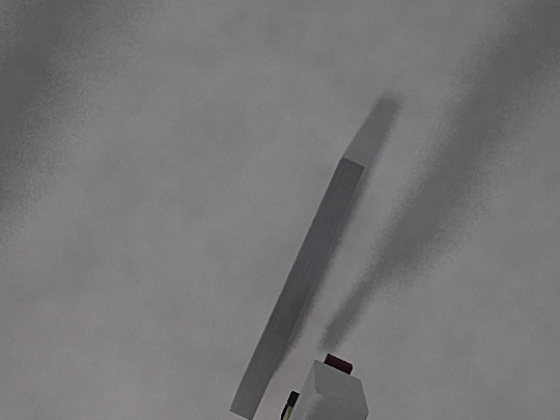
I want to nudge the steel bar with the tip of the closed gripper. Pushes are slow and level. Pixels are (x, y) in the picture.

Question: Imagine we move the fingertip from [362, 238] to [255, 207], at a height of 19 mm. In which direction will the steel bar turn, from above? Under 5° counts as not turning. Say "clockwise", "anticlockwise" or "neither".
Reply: anticlockwise
